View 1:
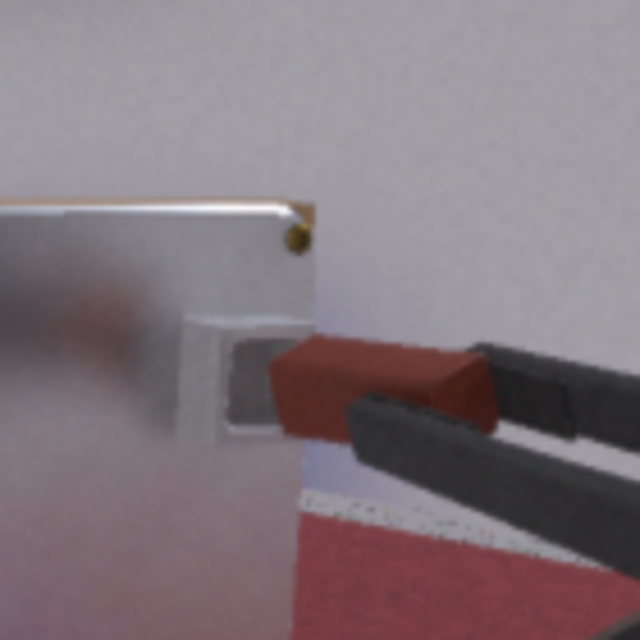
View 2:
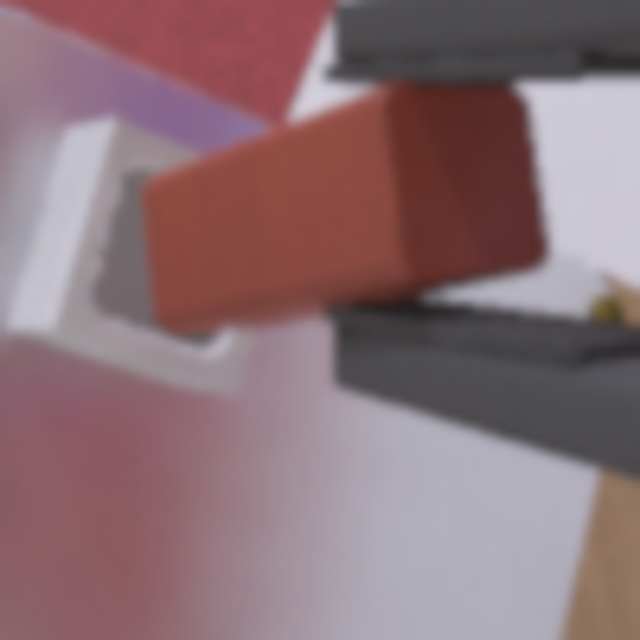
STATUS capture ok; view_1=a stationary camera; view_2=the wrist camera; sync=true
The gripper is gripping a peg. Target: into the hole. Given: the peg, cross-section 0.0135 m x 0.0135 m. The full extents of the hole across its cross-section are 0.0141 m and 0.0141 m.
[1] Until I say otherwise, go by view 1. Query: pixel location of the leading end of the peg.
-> [301, 384]
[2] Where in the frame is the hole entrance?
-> [264, 385]
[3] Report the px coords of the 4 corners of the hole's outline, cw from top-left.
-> [233, 343], [301, 341], [295, 425], [228, 429]
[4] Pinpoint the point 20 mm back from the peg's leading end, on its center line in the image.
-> [394, 397]
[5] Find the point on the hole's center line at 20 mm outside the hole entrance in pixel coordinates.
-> [344, 404]
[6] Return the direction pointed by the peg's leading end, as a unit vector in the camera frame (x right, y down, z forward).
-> [-0.68, -0.10, 0.72]
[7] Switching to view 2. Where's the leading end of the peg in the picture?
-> [215, 252]
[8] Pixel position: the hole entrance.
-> [177, 259]
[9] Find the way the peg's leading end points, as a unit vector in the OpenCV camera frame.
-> [-0.58, 0.21, 0.79]
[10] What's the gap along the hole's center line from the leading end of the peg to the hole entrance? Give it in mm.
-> 9 mm
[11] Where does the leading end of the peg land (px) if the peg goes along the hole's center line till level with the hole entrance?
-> [164, 254]
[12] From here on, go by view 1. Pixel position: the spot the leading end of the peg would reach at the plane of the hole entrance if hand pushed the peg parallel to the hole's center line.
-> [265, 376]
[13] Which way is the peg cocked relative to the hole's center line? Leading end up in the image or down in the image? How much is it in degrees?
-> down, 4°
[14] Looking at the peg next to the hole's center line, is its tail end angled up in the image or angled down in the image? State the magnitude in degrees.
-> up, 4°
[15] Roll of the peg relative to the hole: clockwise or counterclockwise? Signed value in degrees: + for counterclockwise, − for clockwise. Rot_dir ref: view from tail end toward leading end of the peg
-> 21
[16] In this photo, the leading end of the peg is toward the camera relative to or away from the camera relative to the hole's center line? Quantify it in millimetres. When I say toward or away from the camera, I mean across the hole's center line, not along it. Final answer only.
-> 0 mm
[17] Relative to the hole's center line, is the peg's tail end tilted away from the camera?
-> yes
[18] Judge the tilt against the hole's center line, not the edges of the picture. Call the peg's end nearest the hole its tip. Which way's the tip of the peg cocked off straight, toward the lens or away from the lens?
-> Toward
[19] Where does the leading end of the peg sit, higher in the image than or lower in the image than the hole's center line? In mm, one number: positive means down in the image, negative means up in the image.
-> -1
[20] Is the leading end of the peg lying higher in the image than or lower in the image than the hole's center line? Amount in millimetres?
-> higher, 1 mm
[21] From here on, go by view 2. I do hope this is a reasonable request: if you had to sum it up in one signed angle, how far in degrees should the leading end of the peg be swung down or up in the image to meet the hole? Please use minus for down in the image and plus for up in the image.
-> +7°
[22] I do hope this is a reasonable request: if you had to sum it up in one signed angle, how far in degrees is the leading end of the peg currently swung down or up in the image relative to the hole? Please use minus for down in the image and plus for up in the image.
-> -7°
